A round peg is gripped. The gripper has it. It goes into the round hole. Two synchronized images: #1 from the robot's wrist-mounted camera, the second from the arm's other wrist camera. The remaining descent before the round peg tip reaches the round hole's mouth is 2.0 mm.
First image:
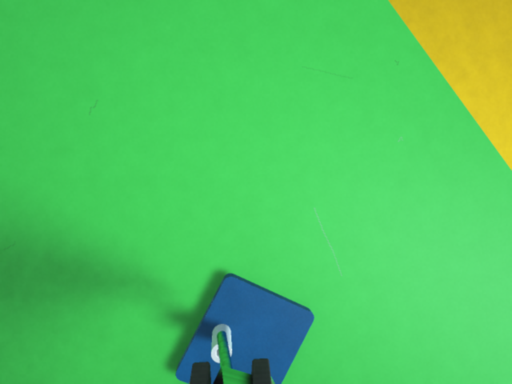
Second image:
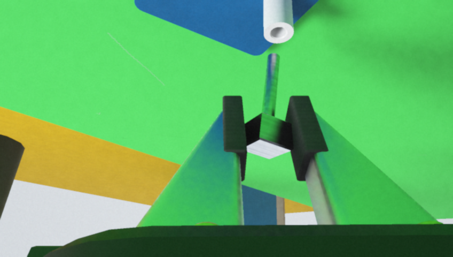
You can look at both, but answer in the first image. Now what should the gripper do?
Swing the round peg's back end 6 deg left, pivoting on its tip. Move the round peg 10.0 mm away from the camera. Then slide it straight in.
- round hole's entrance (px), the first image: (221, 353)
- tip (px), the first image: (221, 335)
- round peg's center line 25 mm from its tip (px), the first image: (228, 380)
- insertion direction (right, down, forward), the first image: [-0.15, -0.05, 0.99]
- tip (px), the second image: (273, 57)
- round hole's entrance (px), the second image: (278, 33)
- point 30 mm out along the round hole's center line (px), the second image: (281, 112)
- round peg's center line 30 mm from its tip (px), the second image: (266, 131)
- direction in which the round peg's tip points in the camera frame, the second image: [0.15, -0.90, 0.41]
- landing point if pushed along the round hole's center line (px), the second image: (273, 52)
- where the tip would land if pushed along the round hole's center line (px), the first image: (221, 332)
